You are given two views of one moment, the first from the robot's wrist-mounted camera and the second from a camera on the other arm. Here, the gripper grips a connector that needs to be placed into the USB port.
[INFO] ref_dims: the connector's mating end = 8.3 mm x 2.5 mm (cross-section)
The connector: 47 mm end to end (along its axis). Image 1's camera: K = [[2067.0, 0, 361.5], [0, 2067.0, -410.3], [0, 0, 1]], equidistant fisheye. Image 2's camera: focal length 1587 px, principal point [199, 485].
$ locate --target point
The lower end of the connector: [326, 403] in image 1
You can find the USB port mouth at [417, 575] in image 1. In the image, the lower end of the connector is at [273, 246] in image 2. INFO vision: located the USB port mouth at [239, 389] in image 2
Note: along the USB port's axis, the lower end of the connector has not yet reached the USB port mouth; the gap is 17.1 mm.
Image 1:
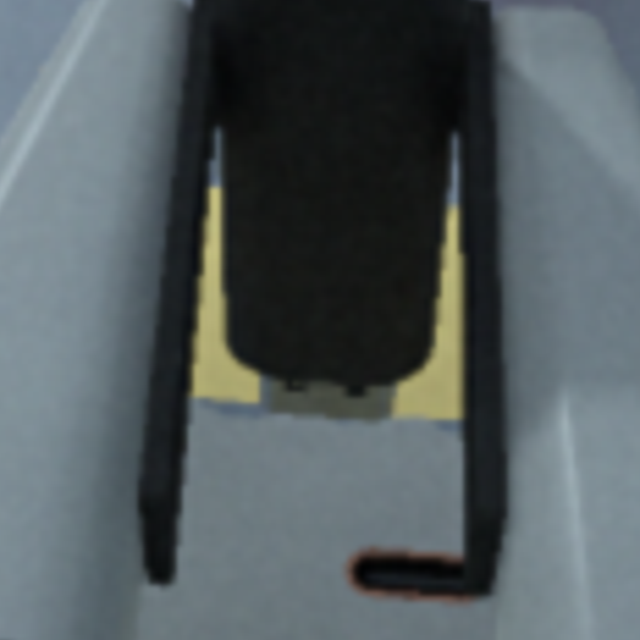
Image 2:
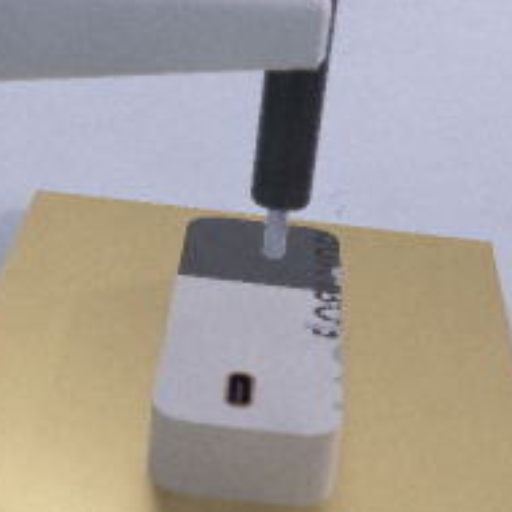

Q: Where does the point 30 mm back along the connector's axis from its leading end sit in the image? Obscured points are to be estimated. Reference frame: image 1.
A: [339, 71]
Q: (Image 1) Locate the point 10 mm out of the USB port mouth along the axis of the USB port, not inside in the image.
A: [426, 499]
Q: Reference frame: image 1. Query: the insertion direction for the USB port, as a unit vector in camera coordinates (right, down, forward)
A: [-0.03, 0.83, 0.55]
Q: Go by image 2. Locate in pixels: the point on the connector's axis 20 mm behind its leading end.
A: [293, 89]
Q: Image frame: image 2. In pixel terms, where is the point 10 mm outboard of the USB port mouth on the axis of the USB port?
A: [248, 318]
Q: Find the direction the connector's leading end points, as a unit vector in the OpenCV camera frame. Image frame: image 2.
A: [-0.09, 0.85, 0.52]
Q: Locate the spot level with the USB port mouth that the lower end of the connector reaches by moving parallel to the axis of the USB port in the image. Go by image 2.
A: [258, 367]
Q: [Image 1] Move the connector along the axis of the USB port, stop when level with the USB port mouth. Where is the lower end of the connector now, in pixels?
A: [321, 541]
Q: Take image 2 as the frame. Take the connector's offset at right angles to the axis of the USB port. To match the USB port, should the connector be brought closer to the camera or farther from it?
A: Closer
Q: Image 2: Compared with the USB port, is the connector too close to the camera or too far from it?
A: Too far
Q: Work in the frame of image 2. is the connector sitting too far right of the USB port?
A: yes
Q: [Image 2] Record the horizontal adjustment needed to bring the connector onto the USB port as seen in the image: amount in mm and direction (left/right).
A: 2.0 mm left
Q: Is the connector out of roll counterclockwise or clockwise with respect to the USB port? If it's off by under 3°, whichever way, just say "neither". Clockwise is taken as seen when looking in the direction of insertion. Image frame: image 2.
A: neither
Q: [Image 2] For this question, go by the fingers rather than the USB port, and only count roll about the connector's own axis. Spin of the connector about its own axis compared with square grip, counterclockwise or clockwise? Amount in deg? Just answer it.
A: clockwise, 3°
